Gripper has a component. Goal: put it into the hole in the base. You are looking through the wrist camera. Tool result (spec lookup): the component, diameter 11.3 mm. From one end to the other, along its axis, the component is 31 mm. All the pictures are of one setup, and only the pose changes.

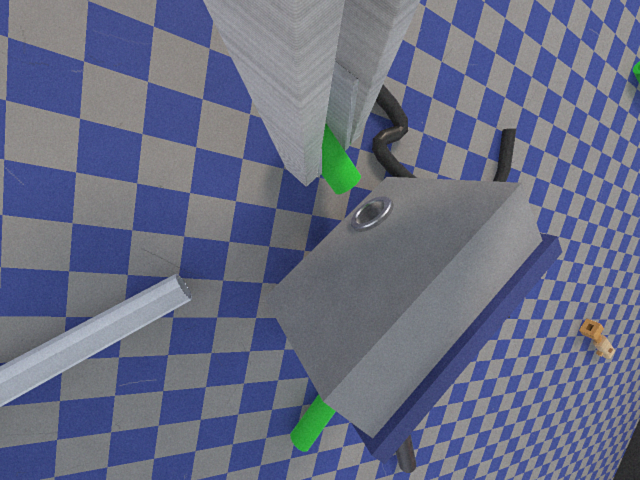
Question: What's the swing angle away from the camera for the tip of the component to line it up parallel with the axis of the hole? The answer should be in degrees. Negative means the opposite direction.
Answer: -0.1
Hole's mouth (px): [369, 211]
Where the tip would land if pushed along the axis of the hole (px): [364, 207]
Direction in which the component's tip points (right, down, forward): [0.58, 0.68, 0.45]

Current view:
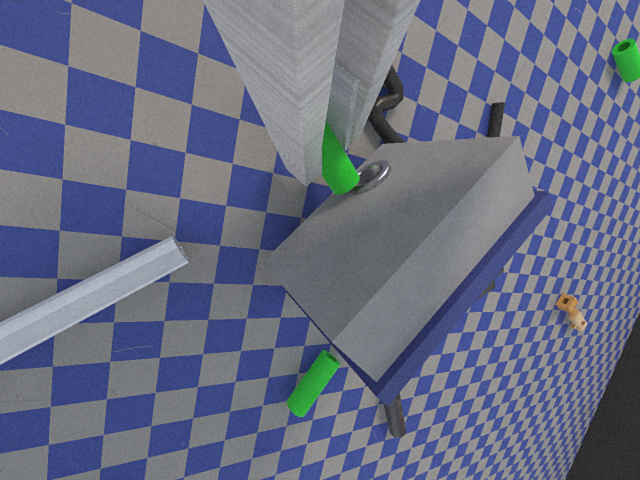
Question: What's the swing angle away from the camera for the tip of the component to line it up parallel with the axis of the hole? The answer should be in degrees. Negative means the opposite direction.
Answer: -4.0
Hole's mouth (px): [367, 174]
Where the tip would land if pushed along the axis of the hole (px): [349, 188]
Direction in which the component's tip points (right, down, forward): [0.53, 0.64, 0.56]

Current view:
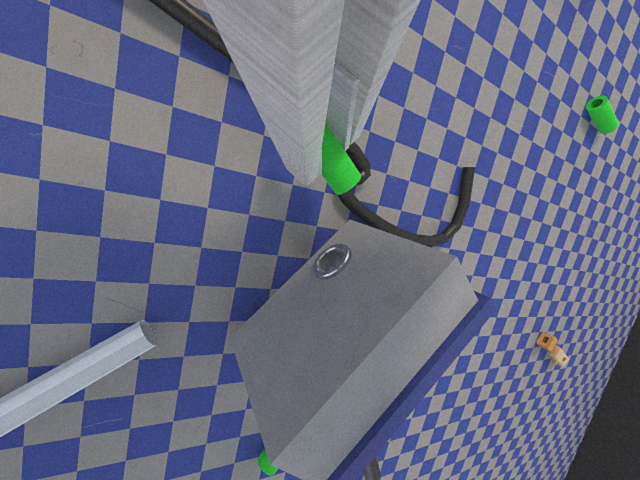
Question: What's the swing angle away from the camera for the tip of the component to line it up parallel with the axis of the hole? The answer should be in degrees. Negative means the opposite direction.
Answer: 2.7
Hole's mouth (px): [329, 259]
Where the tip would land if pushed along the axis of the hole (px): [371, 220]
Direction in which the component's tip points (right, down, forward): [0.58, 0.68, 0.45]

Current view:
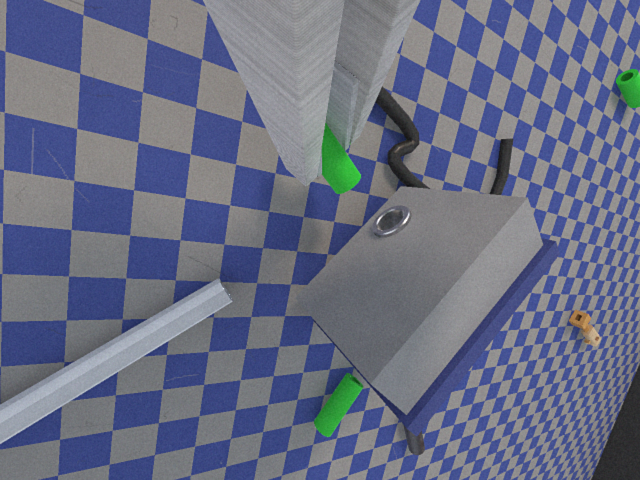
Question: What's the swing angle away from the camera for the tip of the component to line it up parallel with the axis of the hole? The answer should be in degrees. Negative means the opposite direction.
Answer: -1.7
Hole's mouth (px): [389, 219]
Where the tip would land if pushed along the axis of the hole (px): [380, 229]
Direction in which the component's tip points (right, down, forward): [0.58, 0.65, 0.50]

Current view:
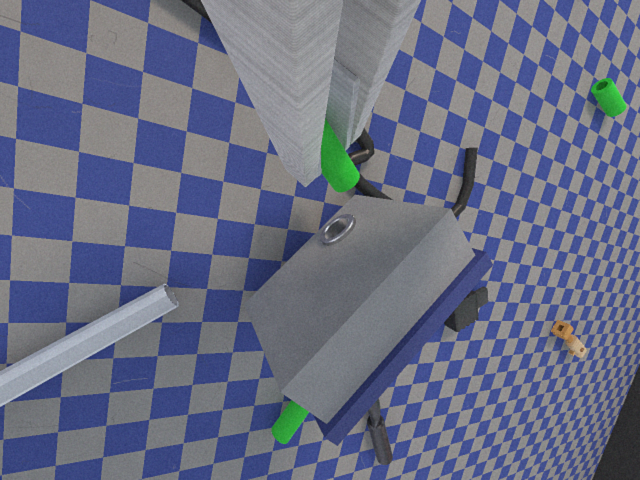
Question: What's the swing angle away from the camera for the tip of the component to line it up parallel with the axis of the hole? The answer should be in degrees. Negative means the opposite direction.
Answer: -16.7
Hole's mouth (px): [335, 227]
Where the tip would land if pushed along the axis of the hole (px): [365, 209]
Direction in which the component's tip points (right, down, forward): [0.51, 0.52, 0.68]

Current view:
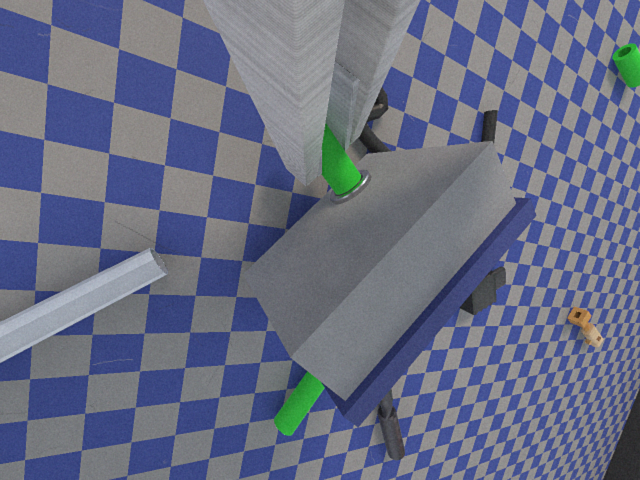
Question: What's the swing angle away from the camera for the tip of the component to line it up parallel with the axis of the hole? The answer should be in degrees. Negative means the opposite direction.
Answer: 0.0
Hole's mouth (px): [348, 184]
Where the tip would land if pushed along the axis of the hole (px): [348, 184]
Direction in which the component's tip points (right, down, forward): [0.58, 0.68, 0.45]

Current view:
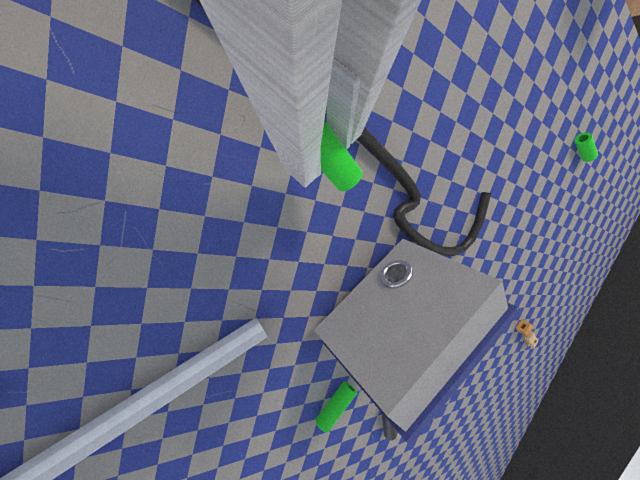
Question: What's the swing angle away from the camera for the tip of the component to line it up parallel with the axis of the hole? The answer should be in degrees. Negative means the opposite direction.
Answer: -4.8
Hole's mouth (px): [395, 272]
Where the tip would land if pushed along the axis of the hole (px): [403, 277]
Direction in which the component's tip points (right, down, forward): [0.60, 0.52, 0.61]

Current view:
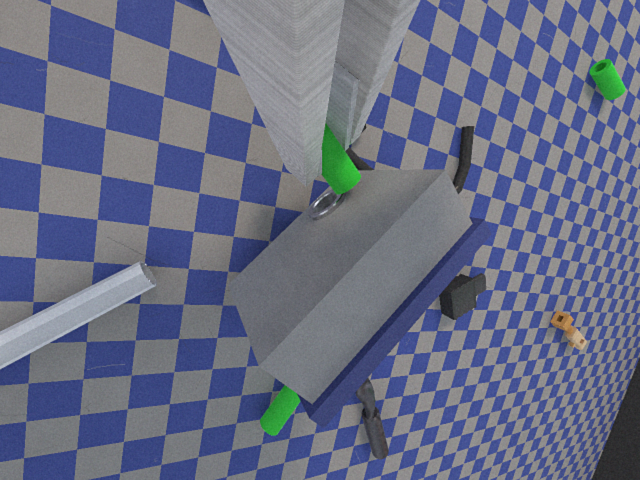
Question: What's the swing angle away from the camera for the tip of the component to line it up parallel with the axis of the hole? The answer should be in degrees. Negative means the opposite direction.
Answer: 0.0
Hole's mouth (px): [325, 201]
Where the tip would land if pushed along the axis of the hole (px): [351, 188]
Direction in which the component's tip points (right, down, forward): [0.58, 0.68, 0.45]
